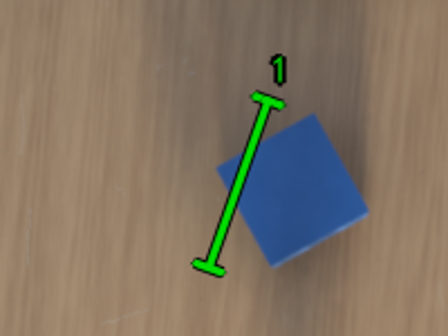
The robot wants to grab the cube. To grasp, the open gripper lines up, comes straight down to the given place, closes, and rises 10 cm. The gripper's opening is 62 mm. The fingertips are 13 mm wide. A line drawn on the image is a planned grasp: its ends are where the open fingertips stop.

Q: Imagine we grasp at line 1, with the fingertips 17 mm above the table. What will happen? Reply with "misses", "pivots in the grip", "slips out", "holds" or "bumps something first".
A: slips out
